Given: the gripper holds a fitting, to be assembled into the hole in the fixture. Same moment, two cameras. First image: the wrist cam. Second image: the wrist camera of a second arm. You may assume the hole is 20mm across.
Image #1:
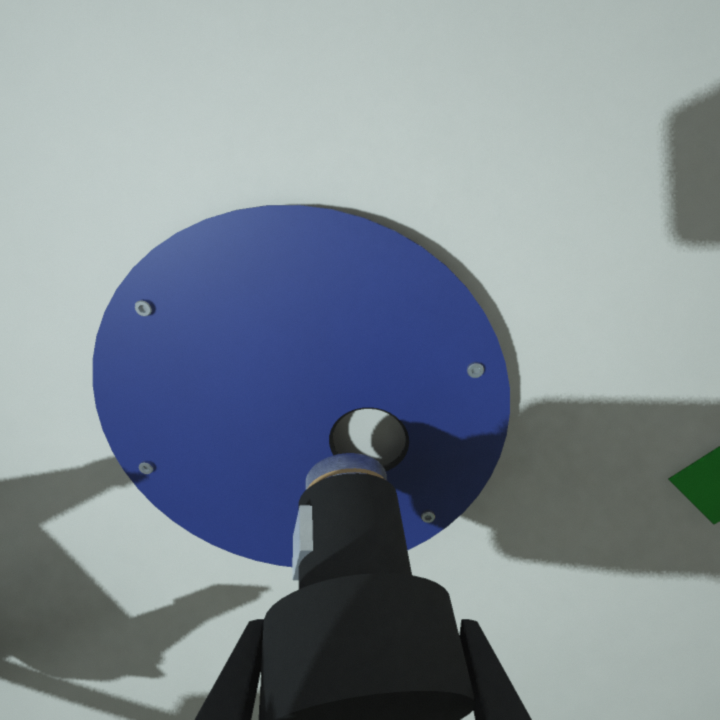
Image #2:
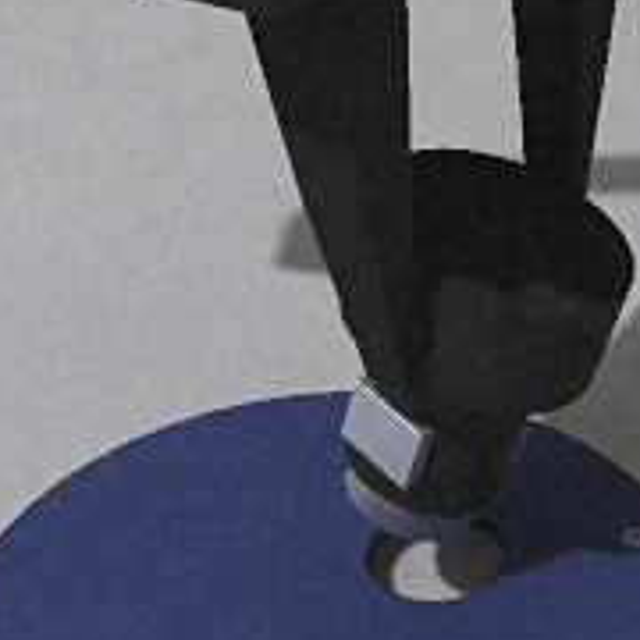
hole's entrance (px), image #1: [368, 442]
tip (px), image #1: [345, 476]
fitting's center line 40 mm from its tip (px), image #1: [364, 671]
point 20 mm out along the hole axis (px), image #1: [366, 493]
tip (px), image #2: [411, 497]
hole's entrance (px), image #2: [437, 552]
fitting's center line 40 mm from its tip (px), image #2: [488, 273]
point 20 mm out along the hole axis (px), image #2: [429, 449]
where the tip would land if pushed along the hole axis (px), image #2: [417, 572]
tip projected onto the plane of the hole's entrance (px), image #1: [349, 441]
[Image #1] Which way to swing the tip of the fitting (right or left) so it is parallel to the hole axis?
right
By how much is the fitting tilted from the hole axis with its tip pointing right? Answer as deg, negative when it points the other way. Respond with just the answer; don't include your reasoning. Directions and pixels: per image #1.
-10
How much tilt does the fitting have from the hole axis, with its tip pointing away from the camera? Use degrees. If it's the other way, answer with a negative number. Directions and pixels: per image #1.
-16
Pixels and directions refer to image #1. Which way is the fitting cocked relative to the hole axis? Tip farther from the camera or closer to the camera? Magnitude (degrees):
closer, 16°
